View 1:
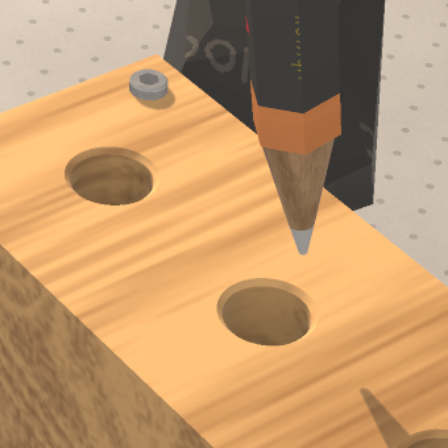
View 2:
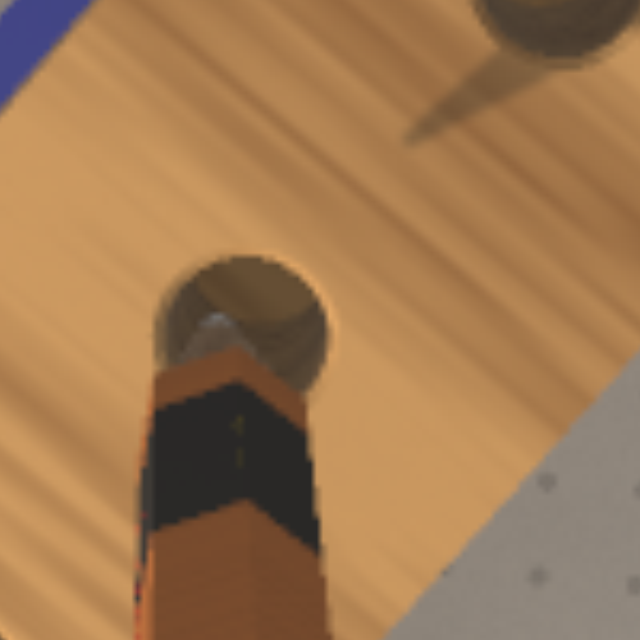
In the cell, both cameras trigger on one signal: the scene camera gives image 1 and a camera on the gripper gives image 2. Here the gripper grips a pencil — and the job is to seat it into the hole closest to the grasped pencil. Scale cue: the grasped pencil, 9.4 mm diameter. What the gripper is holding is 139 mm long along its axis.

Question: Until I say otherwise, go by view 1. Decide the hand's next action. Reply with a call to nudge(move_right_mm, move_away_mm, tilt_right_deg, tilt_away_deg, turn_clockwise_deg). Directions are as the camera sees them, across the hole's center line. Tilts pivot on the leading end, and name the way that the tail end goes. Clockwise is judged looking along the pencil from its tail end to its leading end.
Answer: nudge(-2.9, -1.2, 9, 3, 0)
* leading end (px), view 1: [303, 252]
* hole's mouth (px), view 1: [267, 311]
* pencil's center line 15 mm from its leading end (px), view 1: [297, 139]
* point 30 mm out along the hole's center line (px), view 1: [299, 80]
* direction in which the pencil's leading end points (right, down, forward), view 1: [0.08, 0.67, 0.74]
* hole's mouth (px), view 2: [245, 339]
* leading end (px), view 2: [217, 319]
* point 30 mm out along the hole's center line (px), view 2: [225, 459]
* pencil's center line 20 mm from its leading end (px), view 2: [222, 452]
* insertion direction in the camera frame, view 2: [0.06, -0.12, 0.99]
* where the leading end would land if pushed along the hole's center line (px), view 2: [222, 293]
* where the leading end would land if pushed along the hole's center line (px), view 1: [294, 308]
